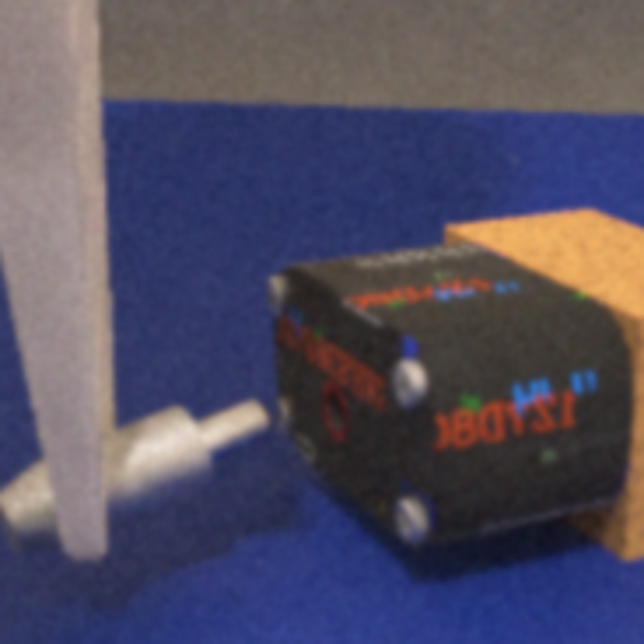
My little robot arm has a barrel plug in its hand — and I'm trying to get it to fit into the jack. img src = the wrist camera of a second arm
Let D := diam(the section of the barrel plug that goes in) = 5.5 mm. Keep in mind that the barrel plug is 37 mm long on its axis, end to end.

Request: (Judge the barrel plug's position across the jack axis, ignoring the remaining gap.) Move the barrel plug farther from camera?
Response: Yes
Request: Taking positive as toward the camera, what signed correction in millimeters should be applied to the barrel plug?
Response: -5 mm
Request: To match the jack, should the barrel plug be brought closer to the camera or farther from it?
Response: Farther
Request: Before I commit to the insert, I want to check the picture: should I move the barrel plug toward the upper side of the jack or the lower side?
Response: Move it toward the lower side in the picture.
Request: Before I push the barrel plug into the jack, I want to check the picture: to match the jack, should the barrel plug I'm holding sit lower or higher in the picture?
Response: lower
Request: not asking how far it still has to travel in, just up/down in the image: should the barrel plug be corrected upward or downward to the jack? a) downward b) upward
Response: a
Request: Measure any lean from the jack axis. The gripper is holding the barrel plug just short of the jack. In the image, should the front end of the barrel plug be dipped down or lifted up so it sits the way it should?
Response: down
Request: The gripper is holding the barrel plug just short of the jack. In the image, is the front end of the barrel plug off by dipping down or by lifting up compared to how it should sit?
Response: up
